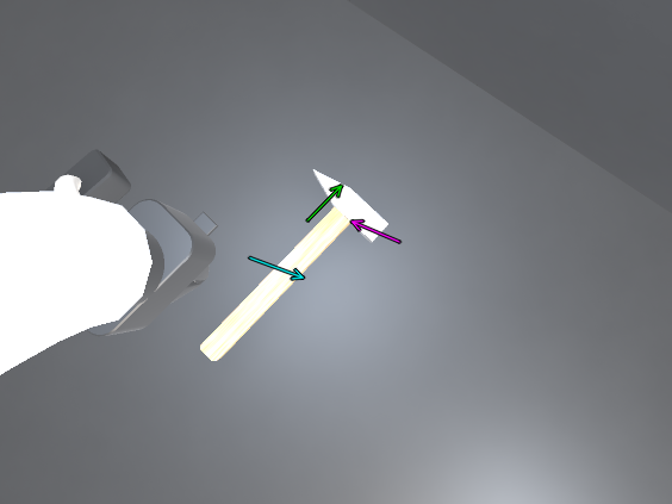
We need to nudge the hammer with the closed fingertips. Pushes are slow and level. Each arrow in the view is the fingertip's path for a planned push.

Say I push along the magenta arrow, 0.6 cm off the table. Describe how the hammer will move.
It slides along with almost no turn.
